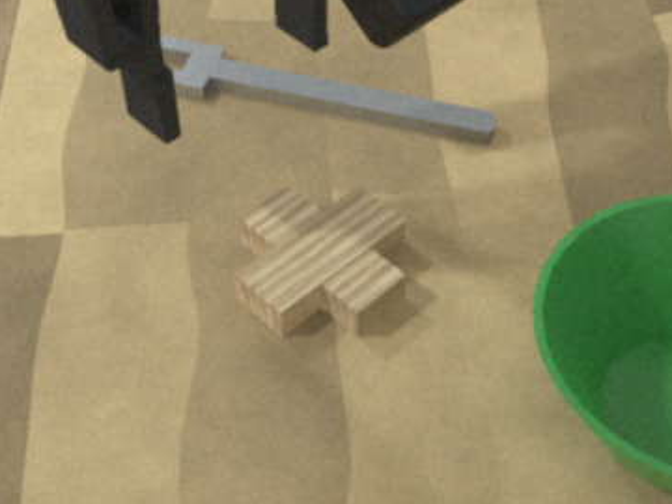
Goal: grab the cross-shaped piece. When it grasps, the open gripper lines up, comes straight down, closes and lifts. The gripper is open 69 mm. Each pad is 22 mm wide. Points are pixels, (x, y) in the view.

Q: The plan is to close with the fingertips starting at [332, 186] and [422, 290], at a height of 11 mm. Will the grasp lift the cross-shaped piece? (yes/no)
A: yes
